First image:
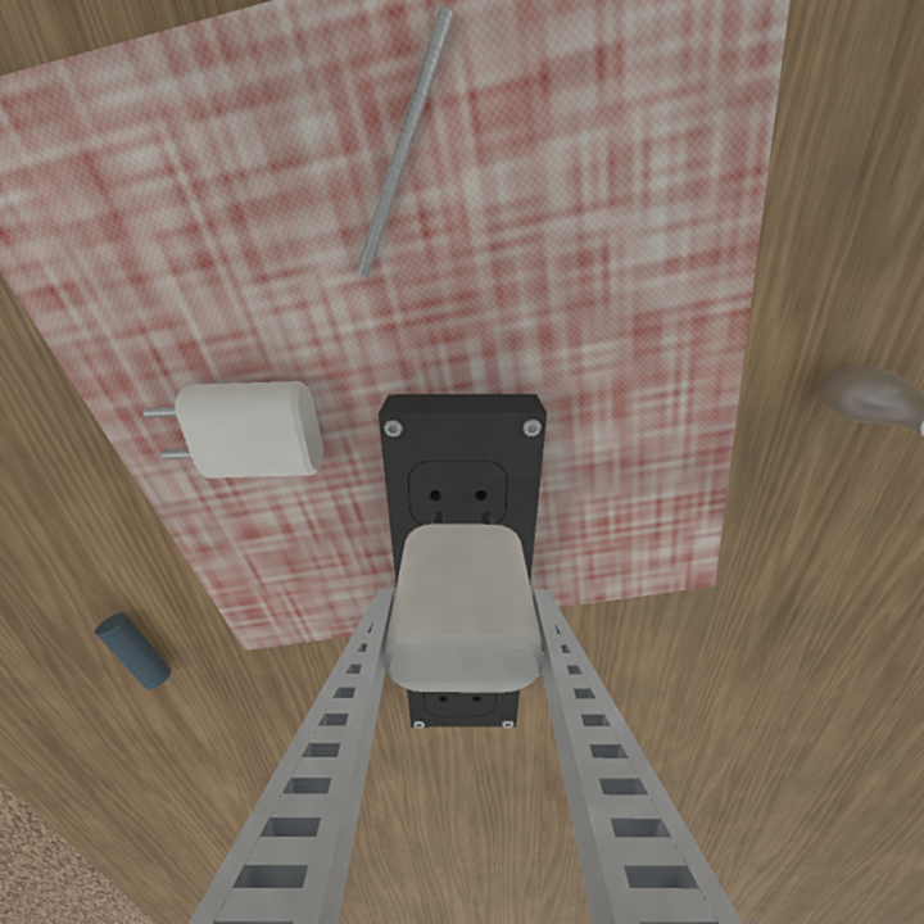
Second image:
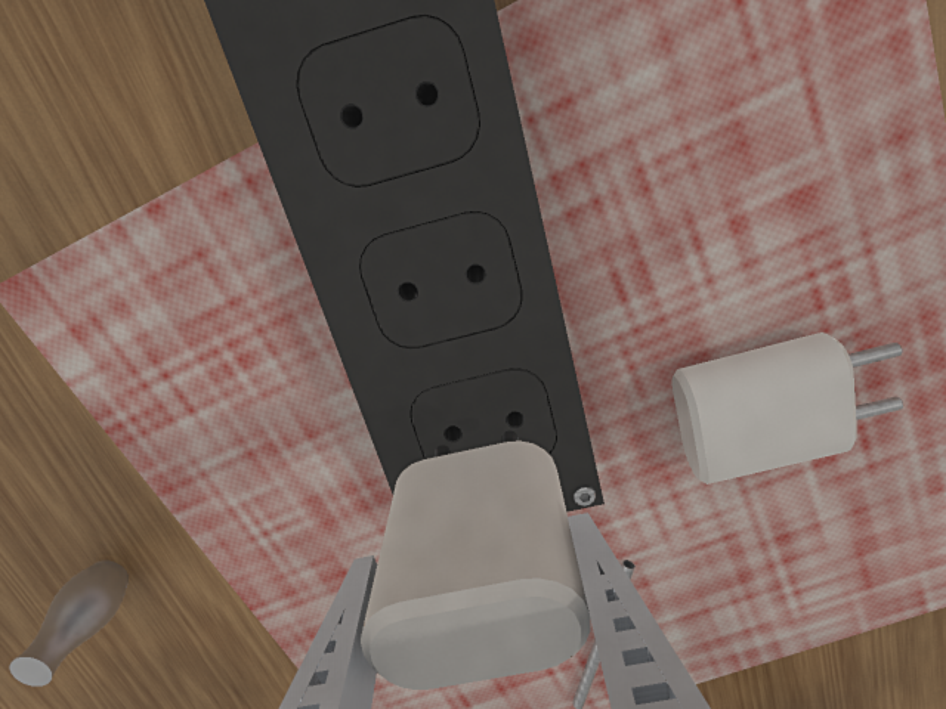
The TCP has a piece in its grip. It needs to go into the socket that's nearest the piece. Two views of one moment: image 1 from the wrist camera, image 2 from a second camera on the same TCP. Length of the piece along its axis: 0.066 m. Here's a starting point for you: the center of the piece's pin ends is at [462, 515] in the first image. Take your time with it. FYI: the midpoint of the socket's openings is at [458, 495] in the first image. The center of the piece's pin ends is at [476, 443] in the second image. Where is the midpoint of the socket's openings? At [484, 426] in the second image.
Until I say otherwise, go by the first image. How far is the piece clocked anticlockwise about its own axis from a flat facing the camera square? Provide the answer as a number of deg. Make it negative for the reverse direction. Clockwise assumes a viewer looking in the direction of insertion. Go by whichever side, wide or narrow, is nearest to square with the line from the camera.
-1.0
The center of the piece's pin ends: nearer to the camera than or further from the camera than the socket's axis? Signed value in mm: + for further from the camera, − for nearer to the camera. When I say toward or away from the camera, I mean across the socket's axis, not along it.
1.8
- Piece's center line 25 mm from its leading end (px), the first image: [463, 558]
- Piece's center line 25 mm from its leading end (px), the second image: [475, 498]
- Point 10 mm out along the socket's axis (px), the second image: [484, 444]
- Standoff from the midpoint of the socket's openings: 11.8 mm
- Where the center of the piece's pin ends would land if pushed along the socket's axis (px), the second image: [476, 423]
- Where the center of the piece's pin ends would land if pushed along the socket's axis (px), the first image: [462, 499]
